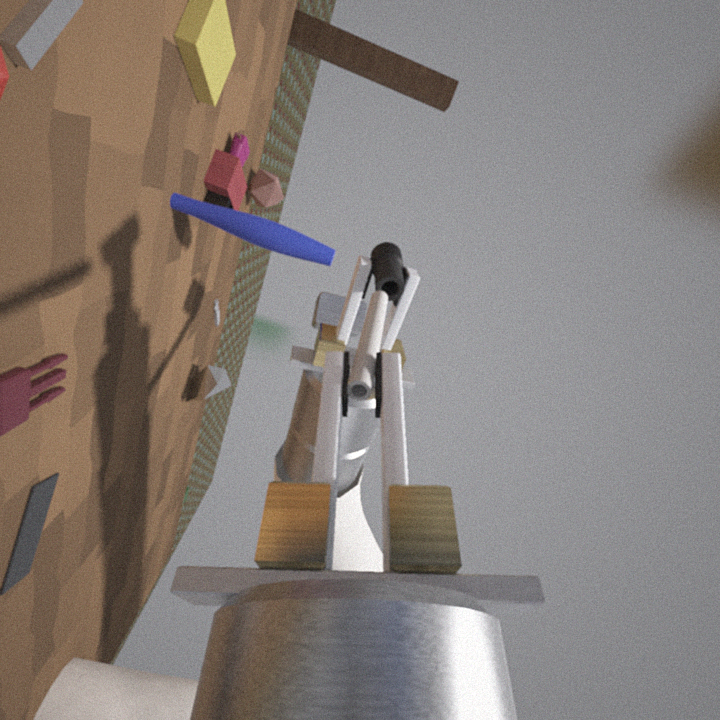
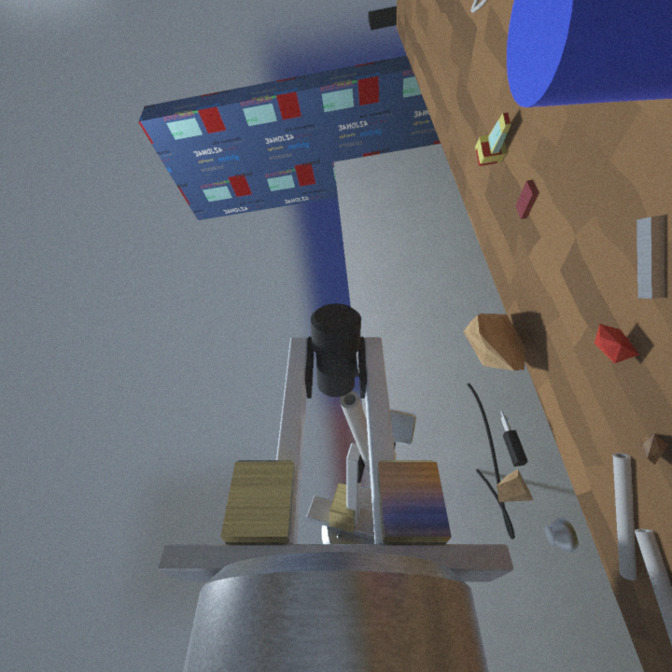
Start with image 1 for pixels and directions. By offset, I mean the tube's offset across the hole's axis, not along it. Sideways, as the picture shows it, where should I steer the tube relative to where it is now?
Further right

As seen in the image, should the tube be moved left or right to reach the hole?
Right

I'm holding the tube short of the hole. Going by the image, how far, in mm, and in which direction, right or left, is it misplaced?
6 mm, left

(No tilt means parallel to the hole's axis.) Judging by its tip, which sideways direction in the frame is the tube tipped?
Right

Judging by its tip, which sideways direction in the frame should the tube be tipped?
Left

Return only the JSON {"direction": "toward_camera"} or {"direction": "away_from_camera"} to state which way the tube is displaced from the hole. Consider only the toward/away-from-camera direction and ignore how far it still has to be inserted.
{"direction": "toward_camera"}

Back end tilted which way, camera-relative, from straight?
Toward the camera.

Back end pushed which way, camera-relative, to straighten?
Away from the camera.

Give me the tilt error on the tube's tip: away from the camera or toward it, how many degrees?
Away from the camera, 16°
